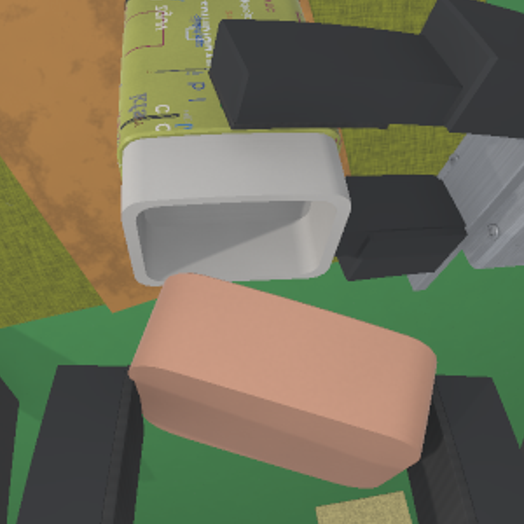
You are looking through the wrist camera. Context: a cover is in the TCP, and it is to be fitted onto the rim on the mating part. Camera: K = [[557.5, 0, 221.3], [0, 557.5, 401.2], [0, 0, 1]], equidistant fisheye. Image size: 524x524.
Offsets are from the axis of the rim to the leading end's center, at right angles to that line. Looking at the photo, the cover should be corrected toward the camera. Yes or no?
Yes
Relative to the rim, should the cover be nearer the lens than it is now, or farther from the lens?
Nearer
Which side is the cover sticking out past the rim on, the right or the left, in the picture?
right
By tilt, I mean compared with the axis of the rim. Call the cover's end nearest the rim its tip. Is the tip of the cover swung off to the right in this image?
Yes.
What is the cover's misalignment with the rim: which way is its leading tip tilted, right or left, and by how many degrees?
Right, 21 degrees
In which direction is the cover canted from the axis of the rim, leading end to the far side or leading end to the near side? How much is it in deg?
far side, 5°
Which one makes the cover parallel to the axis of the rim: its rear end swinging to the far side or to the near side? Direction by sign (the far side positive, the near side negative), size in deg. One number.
5
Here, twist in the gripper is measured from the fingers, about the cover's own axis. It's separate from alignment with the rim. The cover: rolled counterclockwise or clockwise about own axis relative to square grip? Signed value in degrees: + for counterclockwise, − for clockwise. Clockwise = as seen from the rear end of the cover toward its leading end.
0
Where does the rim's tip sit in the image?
[235, 243]
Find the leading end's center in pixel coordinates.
[291, 350]
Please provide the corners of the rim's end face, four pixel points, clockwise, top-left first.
[117, 203], [356, 194], [325, 277], [137, 287]
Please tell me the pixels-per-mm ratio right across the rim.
4.9
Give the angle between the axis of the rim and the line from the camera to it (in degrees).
57°
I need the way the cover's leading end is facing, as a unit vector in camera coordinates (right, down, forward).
[0.29, -0.90, 0.32]
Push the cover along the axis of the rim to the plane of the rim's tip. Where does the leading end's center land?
[277, 244]
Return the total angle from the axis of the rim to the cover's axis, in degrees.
22°
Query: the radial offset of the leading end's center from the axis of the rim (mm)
8.8 mm
